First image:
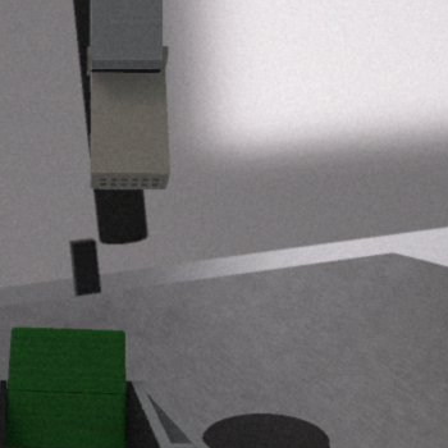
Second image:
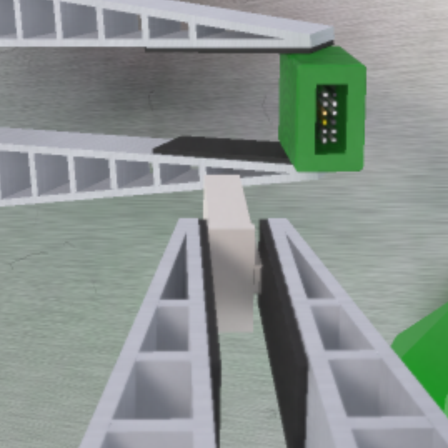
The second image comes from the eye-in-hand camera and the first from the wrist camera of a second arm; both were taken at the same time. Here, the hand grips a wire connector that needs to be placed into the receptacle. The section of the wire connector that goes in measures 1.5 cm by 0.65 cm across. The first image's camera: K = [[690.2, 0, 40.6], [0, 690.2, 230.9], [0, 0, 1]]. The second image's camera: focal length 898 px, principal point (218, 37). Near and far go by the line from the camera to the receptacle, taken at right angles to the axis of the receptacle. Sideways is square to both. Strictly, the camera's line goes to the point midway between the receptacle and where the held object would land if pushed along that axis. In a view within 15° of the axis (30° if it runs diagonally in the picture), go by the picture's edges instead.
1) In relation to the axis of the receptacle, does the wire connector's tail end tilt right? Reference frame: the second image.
no
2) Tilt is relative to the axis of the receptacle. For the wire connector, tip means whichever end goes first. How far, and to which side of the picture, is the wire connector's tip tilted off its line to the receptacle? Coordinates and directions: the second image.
2° to the right
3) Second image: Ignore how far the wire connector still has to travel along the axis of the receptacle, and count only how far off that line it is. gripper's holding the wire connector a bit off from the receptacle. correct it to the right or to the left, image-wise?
to the right
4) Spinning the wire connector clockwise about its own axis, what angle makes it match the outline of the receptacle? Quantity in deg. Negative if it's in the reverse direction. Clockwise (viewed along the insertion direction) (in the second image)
-1
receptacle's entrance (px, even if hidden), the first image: (68, 338)
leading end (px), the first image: (129, 182)
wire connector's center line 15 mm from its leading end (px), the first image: (127, 116)
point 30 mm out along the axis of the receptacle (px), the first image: (71, 213)
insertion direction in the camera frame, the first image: [-0.04, 0.90, -0.43]
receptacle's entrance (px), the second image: (331, 119)
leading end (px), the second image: (220, 213)
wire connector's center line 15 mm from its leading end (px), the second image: (225, 244)
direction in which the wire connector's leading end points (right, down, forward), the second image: [-0.05, -0.15, 0.99]
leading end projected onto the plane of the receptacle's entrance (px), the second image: (210, 173)
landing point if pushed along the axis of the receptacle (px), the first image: (130, 298)
